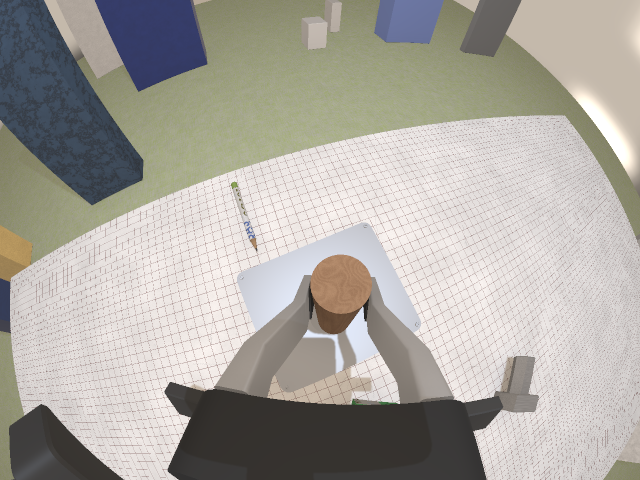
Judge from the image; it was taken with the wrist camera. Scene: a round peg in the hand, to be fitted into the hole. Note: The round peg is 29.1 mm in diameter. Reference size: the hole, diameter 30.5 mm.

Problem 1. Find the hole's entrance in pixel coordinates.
(326, 316)
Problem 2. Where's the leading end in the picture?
(333, 318)
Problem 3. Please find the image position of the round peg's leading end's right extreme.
(350, 318)
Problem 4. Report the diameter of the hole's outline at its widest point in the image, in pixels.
32
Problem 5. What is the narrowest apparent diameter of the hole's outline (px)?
32
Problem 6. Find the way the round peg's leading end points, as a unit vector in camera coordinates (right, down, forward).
[0.02, 0.43, 0.90]
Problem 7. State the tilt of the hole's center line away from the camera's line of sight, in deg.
5.6
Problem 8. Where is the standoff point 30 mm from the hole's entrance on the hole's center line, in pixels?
(328, 314)
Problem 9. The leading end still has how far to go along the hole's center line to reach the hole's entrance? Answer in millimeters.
Unclear from nearly end-on: about 0 to 20 mm. A side view would help.
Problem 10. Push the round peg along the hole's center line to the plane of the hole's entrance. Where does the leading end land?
(333, 319)
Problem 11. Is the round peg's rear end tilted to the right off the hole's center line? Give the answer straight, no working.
No
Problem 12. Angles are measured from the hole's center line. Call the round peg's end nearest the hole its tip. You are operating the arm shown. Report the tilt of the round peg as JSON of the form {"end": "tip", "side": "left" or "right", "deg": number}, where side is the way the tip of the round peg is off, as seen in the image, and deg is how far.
{"end": "tip", "side": "right", "deg": 3.3}
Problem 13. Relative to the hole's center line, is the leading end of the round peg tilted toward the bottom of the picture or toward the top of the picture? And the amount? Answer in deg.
4.1 degrees down
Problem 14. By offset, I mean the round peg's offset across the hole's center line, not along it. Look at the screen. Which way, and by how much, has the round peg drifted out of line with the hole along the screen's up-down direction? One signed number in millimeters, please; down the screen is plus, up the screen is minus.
+2 mm
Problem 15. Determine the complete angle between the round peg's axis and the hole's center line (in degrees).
5.3
